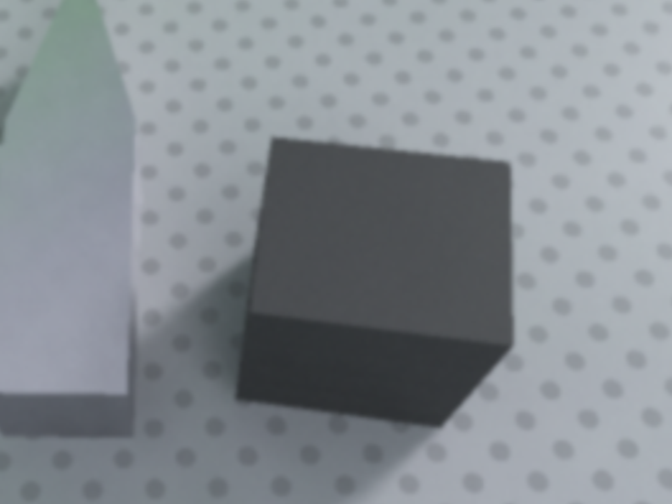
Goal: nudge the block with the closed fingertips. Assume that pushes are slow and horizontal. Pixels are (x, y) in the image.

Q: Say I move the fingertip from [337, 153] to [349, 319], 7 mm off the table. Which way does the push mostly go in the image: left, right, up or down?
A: down

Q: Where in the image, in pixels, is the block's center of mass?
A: [361, 291]

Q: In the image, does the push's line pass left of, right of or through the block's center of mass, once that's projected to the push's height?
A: Through it

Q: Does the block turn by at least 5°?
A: No.
